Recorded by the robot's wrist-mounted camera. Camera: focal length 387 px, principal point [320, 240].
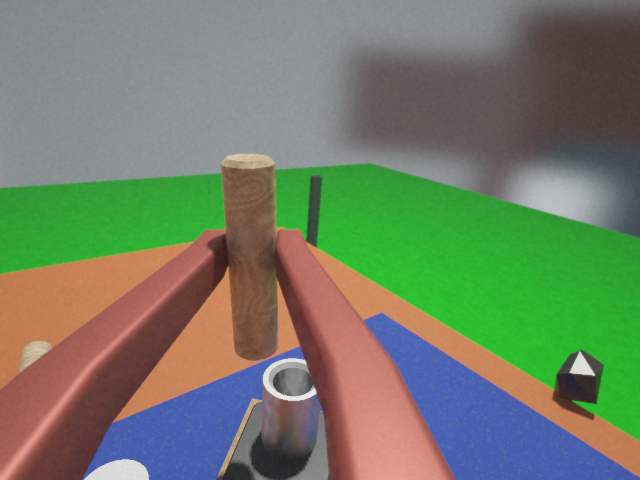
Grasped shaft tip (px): [256, 349]
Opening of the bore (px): [293, 378]
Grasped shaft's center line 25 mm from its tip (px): [254, 298]
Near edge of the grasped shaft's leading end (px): [255, 361]
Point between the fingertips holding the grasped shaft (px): [253, 245]
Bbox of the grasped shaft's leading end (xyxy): [239, 339, 274, 361]
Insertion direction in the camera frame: [-0.08, 0.93, 0.37]
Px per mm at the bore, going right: 2.1
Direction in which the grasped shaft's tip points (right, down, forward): [-0.02, 0.93, 0.37]
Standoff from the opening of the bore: 21.1 mm
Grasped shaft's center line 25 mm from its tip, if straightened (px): [257, 298]
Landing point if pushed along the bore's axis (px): [256, 388]

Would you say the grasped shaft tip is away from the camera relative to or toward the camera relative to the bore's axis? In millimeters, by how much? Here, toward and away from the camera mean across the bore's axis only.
Toward, 6.8 mm

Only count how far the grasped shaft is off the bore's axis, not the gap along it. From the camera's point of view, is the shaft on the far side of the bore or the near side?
The near side

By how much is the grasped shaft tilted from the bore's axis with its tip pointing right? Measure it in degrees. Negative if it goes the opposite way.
3

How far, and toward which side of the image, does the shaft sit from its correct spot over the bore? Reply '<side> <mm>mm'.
left 16.7mm

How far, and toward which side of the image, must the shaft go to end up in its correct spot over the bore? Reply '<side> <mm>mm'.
right 16.7mm

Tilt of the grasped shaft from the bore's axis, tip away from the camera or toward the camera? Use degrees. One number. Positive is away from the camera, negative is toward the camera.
0

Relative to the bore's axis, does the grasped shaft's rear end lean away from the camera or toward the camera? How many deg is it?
0 deg
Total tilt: 3 deg
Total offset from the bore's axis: 18.0 mm
